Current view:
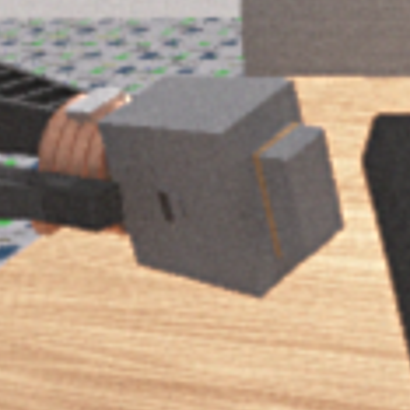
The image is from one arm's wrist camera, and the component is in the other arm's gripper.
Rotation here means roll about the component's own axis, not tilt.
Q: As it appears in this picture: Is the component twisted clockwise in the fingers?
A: No

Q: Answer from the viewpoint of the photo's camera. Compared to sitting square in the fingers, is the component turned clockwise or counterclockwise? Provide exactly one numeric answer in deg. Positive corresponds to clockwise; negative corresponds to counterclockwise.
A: -13
